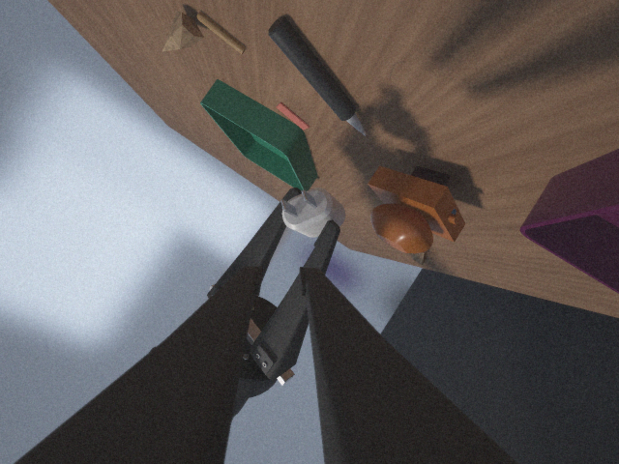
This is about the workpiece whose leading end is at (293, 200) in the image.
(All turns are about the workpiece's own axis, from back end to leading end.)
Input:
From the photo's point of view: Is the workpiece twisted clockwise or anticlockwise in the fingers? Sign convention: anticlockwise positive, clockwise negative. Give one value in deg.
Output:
-26
